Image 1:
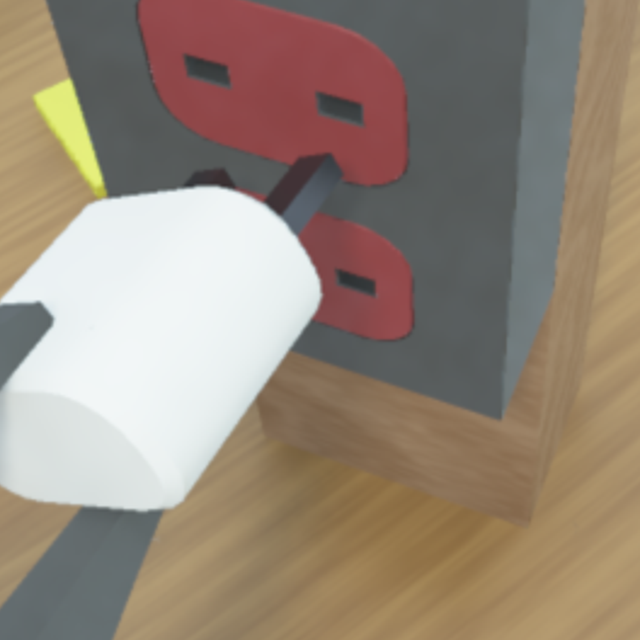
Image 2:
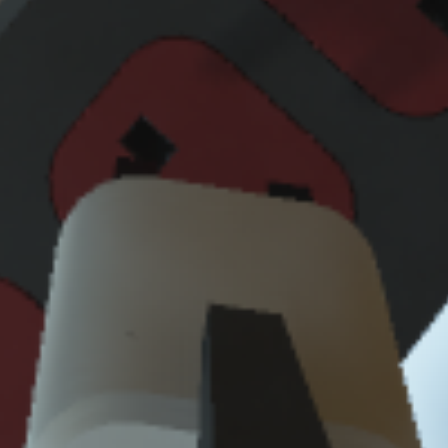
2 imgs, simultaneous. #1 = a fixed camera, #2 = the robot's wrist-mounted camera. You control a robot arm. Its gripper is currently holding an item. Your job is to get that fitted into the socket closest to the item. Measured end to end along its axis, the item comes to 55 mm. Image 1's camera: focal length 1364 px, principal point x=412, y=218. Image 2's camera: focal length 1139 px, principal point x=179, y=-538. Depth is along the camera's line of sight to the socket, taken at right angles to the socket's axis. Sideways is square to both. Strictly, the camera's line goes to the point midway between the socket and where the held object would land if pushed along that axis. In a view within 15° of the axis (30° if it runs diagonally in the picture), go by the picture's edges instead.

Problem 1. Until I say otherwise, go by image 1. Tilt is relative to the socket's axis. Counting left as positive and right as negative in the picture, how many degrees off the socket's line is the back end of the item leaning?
7°
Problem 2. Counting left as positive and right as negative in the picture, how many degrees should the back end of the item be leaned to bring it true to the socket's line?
-7°
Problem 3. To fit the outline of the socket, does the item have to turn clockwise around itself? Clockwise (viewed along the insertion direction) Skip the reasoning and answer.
Yes
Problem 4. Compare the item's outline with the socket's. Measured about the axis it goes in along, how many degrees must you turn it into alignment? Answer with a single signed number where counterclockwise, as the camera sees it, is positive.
-32 degrees
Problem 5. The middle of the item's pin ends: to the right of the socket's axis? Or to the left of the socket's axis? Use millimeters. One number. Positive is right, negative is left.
+5.6
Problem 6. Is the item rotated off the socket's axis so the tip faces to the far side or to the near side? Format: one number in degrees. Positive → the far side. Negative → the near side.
+4
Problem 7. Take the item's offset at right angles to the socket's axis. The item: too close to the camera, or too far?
Too far
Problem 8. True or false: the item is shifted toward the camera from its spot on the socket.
False
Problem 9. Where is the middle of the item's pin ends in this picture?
x=268, y=170
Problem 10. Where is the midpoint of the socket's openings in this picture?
x=272, y=90
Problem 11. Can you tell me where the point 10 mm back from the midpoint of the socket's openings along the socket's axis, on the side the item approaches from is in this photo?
x=243, y=137
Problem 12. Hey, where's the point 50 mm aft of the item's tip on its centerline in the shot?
x=67, y=419
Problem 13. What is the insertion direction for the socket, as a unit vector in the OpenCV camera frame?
[0.37, -0.74, 0.56]
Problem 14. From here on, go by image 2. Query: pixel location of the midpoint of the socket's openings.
x=202, y=195
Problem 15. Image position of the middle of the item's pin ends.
x=211, y=183
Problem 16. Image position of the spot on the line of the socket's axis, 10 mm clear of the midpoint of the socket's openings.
x=204, y=230
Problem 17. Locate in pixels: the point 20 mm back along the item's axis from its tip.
x=215, y=282
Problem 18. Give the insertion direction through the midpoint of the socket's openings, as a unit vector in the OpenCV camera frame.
[-0.01, 0.13, 0.99]
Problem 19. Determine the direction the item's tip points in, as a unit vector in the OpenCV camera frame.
[0.00, 0.00, 1.00]
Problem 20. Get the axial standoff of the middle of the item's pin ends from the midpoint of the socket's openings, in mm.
10.5 mm
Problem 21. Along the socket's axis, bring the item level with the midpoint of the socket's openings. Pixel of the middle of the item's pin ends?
x=208, y=149
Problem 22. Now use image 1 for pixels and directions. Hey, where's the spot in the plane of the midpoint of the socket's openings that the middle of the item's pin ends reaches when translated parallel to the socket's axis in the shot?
x=297, y=121
